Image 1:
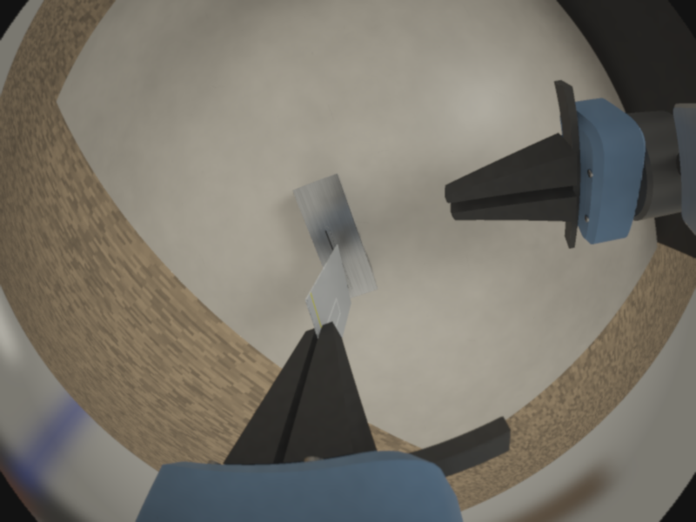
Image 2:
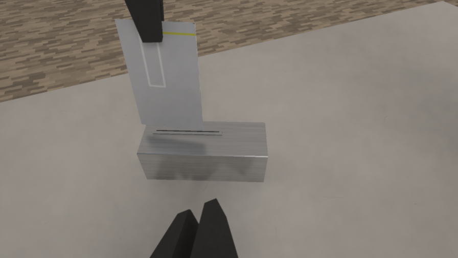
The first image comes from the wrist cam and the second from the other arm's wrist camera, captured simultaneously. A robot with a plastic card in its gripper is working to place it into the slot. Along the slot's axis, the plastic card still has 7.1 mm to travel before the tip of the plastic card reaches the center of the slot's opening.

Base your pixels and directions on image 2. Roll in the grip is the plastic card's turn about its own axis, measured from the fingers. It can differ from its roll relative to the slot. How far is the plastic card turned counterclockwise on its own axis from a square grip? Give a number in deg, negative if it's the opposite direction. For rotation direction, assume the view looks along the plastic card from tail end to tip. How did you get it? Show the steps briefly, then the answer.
Across its tip, its midline runs from [143, 124] to [201, 130]
Square in the fingers, that would run from [141, 128] to [202, 125]
So it's rolled about 13° clockwise
Answer: -13

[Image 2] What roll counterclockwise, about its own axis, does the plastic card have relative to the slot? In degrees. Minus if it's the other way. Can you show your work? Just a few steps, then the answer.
Across its tip, its midline runs from [143, 124] to [201, 130]
Matched to the slot, that would run from [141, 126] to [202, 127]
So it's rolled about 8° clockwise
Answer: -8

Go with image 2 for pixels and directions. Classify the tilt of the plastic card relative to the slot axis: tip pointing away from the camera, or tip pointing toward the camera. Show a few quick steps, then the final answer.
If it were straight, the plastic card would be seen about 45° from end-on
It's seen about 53° from end-on
Its tail end leans 53 - 45 = 8° away from the camera, so its tip points toward the camera
Answer: toward
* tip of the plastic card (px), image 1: [344, 275]
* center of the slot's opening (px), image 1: [336, 260]
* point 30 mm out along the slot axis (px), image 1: [335, 273]
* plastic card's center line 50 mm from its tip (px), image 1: [332, 307]
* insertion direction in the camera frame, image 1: [0.00, -0.30, 0.95]
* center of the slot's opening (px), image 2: [187, 131]
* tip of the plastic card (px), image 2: [172, 127]
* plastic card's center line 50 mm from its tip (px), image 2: [162, 72]
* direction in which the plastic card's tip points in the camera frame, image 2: [0.00, 0.79, 0.62]
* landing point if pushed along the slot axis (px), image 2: [173, 132]
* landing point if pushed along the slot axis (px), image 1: [344, 271]

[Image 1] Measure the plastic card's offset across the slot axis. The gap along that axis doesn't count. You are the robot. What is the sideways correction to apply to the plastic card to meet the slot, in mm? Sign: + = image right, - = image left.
-7.2 mm

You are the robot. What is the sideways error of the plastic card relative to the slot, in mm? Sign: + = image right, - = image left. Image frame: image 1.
+7.2 mm
